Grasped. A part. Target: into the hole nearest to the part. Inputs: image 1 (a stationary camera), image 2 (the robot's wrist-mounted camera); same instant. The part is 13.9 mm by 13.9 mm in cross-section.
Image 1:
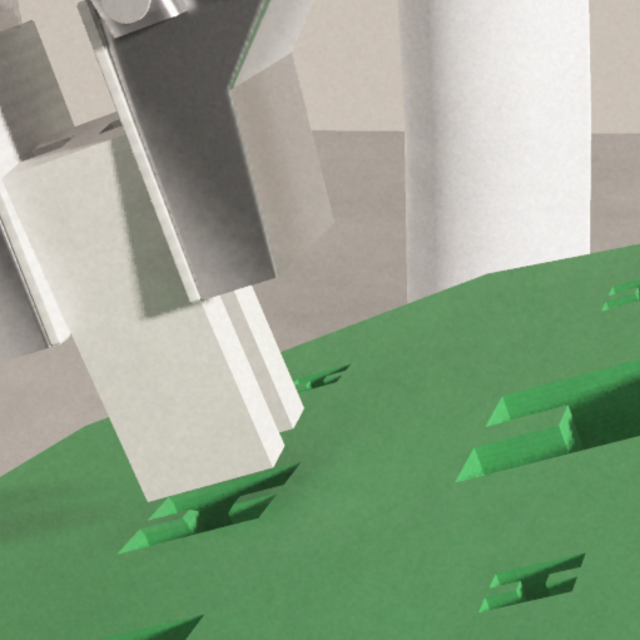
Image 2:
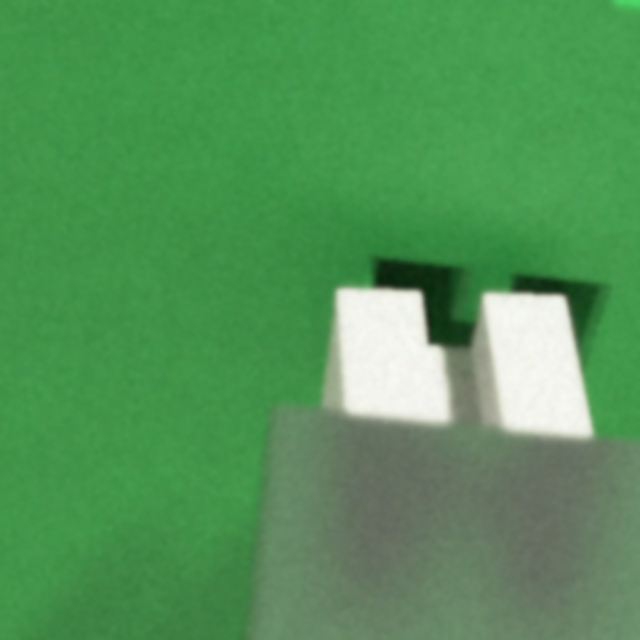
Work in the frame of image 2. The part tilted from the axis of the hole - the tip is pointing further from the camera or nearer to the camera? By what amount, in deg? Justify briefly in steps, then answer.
Tip at (435, 369)
10 mm back along its center line: (451, 495)
If it were straight, that would be at (434, 493)
The difference has a component of 2.2 px further from the camera
At about 10.32 px/mm, that's 2.2 / 10.32 = 0.2 mm
Its tail end leans asin(0.2 / 10) = 1° that way, so its tip points nearer to the camera
Answer: 1° nearer
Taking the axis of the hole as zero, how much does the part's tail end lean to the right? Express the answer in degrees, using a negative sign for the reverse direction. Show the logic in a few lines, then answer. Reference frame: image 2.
Tip at (435, 369)
10 mm back along its center line: (451, 495)
If it were straight, that would be at (434, 493)
The difference has a component of 17.4 px to the right
At about 16.77 px/mm, that's 17.4 / 16.77 = 1.0 mm
Its tail end leans asin(1.0 / 10) = 6° that way, so its tip points to the left
Answer: 6
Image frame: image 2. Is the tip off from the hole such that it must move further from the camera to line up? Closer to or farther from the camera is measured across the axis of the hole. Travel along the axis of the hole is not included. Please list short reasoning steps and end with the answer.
Image 2: tip at (435, 369), hole at (471, 352)
Image 1: tip at (227, 454), hole at (211, 507)
Let g be the gap along the axis, d the offset away from image 2's camera, and s the offset to the right in image 2
s ≈ -2.3 mm
In image 2 it looks 1.1 mm out along the axis: 0.74 g + 0.68 d + 0.01 s = 1.1
In image 1 it looks 3.4 mm across the axis (right is positive): -0.96 d - 0.27 s = 3.4
Solving: g = 4.2 mm, d = -2.9 mm
Answer: Yes
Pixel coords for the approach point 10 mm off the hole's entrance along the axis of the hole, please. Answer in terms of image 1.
(176, 416)
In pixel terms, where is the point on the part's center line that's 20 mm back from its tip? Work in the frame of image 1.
(150, 279)
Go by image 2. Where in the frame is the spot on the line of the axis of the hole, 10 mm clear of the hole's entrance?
(472, 469)
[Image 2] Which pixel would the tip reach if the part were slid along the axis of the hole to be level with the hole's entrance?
(436, 322)
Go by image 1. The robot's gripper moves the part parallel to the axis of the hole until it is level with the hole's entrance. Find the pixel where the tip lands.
(241, 491)
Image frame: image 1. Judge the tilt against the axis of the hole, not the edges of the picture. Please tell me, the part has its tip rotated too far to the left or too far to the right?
Too far to the right.
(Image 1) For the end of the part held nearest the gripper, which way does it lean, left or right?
left
